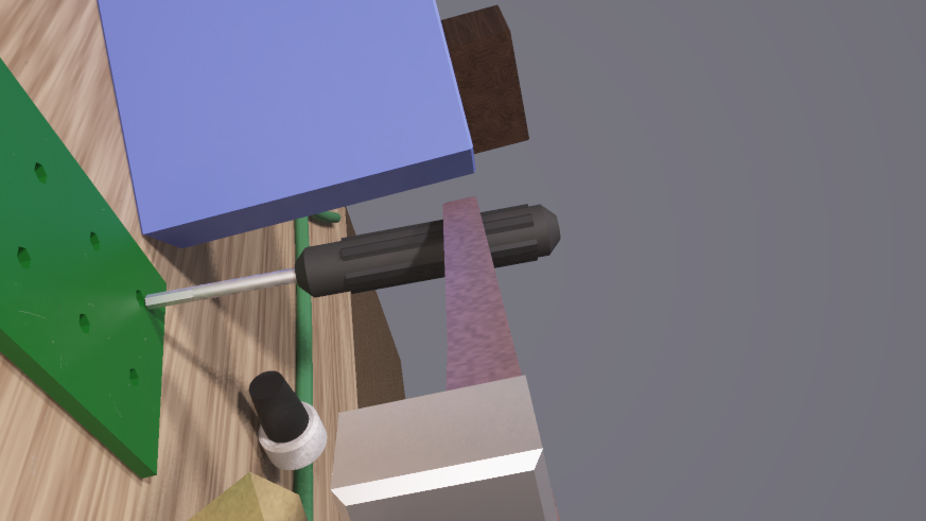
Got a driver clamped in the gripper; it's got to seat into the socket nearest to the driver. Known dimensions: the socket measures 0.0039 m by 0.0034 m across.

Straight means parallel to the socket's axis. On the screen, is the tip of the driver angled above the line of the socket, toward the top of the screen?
Yes

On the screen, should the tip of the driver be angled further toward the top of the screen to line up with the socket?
No

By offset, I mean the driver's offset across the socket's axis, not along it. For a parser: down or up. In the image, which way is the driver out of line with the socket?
down

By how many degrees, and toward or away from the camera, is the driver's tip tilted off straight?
1.6 degrees, toward the camera.

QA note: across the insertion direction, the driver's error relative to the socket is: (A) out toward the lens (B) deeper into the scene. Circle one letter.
B

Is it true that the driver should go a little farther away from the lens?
No
